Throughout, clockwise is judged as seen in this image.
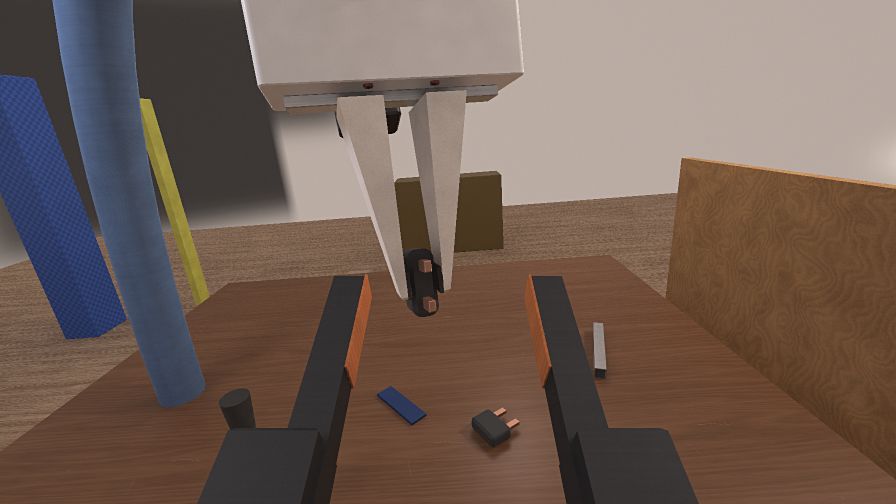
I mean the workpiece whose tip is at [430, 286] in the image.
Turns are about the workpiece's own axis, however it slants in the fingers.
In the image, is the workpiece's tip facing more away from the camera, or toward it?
Toward
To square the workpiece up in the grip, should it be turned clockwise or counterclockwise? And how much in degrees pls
Counterclockwise, 2°
